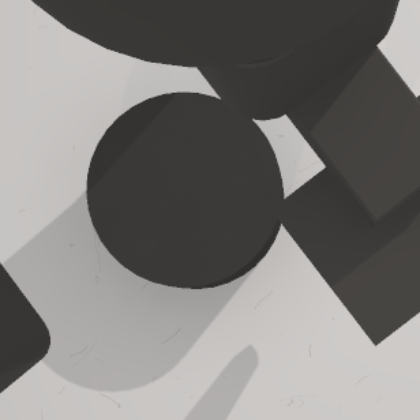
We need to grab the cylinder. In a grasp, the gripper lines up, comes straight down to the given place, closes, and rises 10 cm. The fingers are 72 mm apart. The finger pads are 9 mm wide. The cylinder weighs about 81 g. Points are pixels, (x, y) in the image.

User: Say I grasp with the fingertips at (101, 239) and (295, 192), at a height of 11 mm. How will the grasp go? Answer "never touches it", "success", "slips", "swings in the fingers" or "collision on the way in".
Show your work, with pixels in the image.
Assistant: Way in: clear.
The fingers overlap it by 15 mm from their tips.
Width at the pads: 65 mm
Once gripped, the pads press on it about 5° from head-on.
Weight: about 81 g
Center of mass: (190, 195), 8 mm horizontally from the middle of where it's gripped
The pads can hold that.
Answer: success
